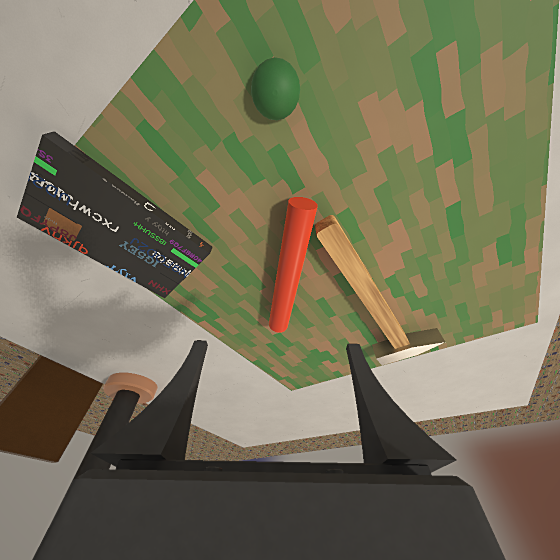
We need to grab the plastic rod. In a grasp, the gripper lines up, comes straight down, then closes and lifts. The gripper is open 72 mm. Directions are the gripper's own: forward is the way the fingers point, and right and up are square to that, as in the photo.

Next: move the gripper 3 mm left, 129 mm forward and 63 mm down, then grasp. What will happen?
It's held firmly, and lifts cleanly.

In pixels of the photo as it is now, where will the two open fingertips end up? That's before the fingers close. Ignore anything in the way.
(243, 274) and (308, 276)
